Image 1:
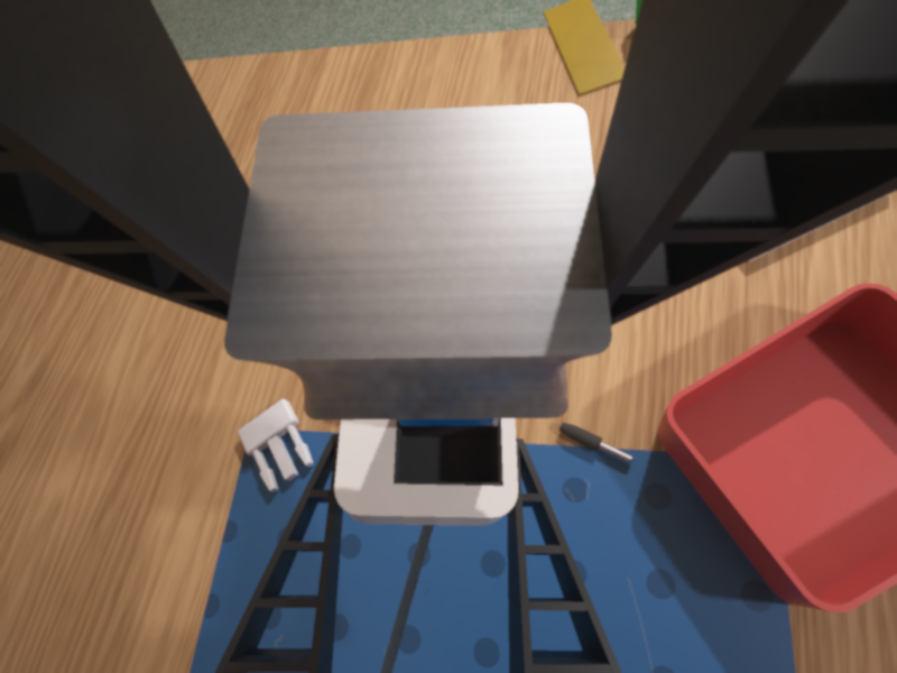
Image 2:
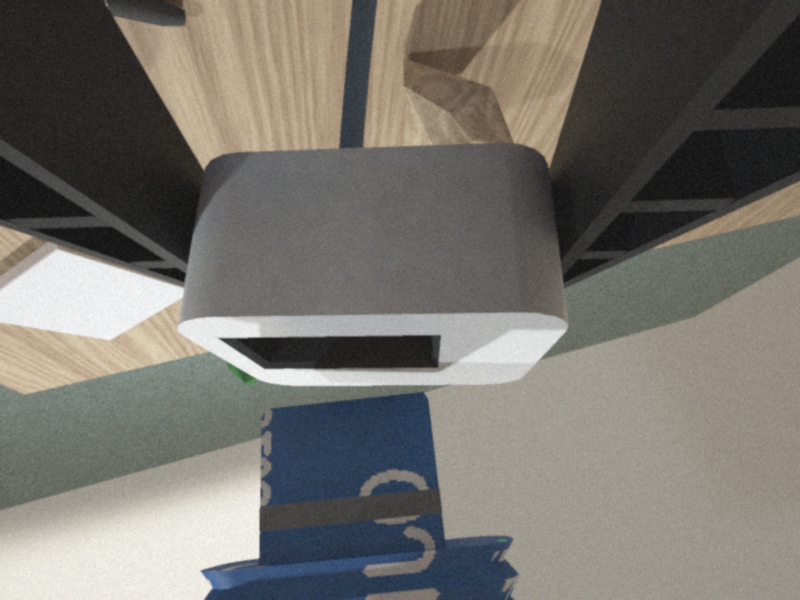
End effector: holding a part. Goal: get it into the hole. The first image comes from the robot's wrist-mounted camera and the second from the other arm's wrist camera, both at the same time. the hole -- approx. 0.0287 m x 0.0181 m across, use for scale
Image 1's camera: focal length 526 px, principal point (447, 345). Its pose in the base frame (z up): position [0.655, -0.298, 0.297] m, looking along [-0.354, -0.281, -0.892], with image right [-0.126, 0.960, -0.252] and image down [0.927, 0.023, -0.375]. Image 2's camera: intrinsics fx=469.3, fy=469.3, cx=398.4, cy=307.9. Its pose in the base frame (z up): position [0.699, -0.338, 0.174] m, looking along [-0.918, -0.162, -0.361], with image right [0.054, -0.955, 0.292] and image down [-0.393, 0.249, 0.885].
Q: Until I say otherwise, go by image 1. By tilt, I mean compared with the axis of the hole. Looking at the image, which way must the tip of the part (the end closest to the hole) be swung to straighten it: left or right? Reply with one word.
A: left
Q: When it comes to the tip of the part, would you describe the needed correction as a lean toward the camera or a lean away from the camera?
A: Toward
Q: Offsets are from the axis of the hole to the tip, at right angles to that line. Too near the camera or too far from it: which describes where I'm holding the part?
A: Too far from it.
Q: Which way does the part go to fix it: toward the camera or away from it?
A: Toward the camera, 12.8 mm.
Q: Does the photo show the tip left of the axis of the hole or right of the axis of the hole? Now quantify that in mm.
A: Left, 2.4 mm
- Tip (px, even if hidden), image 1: (449, 398)
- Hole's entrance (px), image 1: (448, 449)
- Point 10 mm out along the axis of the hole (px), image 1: (450, 440)
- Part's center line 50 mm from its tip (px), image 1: (437, 331)
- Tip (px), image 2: (352, 409)
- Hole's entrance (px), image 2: (340, 354)
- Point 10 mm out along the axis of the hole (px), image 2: (337, 420)
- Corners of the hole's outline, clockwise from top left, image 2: (226, 339), (433, 336), (432, 366), (268, 368)
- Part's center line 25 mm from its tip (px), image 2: (361, 569)
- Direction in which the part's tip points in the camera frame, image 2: [-0.09, -0.92, 0.39]
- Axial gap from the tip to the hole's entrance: 6.6 mm
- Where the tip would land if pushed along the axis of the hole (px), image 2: (353, 372)
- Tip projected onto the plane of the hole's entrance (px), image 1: (448, 405)
